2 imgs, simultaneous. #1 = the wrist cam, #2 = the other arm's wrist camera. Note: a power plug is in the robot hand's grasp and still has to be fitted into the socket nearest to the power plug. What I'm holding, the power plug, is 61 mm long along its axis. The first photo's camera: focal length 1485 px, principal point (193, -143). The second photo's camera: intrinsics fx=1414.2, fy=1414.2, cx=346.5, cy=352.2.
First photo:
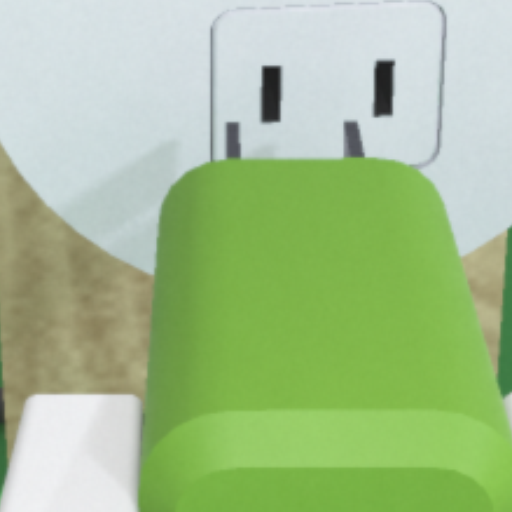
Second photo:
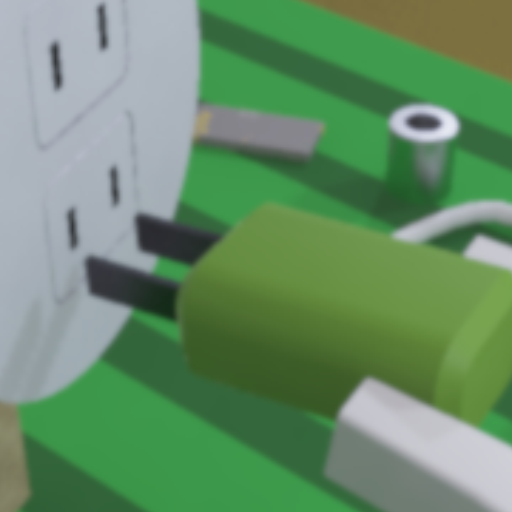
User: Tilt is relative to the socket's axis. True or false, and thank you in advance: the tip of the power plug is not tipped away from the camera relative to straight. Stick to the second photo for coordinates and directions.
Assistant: False

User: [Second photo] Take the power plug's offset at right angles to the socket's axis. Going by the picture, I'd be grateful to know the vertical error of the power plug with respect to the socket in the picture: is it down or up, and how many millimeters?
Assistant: Down, 5.8 mm

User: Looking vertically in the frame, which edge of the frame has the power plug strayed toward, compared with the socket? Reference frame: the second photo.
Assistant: The bottom edge

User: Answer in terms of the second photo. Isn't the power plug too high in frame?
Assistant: No

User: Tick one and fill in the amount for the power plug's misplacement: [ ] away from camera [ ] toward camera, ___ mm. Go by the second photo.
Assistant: Toward camera, 1.7 mm

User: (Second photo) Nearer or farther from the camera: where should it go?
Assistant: farther

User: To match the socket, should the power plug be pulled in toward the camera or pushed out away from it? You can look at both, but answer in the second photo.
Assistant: Pushed out
